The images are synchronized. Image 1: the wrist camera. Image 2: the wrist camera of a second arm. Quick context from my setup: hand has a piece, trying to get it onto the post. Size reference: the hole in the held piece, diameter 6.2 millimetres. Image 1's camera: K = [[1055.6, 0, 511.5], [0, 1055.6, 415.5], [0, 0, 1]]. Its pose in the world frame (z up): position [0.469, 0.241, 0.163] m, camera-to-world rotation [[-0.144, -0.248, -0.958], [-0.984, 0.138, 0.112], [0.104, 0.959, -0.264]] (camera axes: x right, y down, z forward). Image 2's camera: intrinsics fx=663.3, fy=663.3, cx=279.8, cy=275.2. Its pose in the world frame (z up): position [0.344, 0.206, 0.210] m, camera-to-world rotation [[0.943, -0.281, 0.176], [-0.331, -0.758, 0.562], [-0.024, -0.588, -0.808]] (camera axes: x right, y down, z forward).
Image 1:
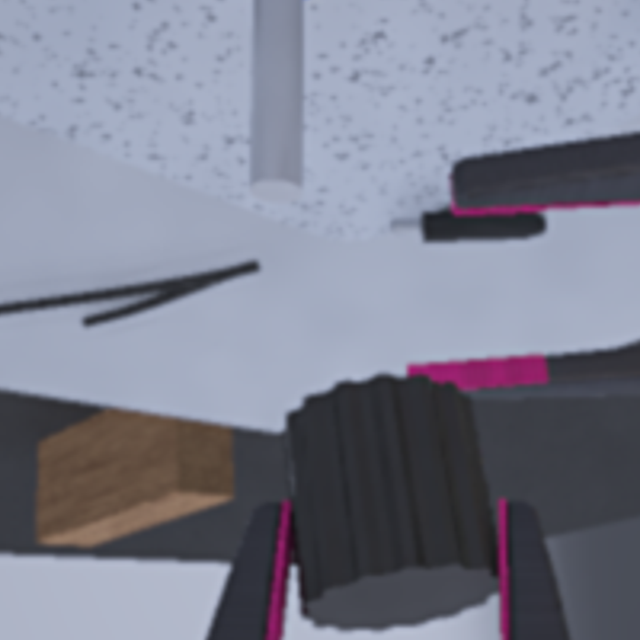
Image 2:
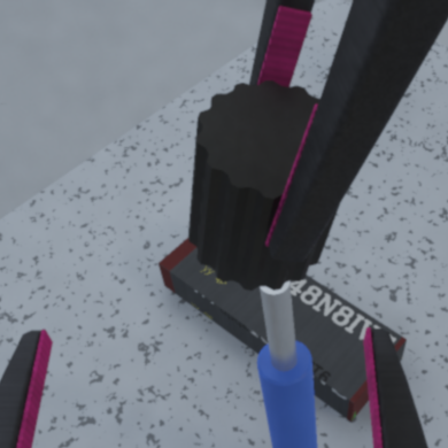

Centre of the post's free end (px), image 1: [276, 191]
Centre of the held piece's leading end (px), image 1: [378, 419]
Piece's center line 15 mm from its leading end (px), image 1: [397, 548]
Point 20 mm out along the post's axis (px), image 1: [274, 363]
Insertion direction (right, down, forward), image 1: [-0.04, -0.97, 0.23]
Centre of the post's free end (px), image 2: [274, 282]
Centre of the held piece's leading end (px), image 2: [256, 233]
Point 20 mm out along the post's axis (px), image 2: [265, 209]
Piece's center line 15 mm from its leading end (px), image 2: [271, 166]
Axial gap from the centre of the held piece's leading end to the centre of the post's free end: 26 mm
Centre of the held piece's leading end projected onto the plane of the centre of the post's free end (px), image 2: [270, 330]
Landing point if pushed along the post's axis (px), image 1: [376, 199]

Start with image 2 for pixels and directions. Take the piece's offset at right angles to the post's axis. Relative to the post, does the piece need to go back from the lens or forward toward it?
Back from the lens, 11 mm.

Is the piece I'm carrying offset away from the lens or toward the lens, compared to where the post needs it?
It's offset toward the lens.

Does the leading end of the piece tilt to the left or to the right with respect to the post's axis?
Left

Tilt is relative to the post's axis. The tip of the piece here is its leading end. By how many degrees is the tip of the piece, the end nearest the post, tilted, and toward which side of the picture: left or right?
12.6° to the left

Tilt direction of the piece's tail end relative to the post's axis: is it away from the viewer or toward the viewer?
Toward

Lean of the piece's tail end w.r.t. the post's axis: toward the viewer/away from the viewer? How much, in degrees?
7.4 deg toward
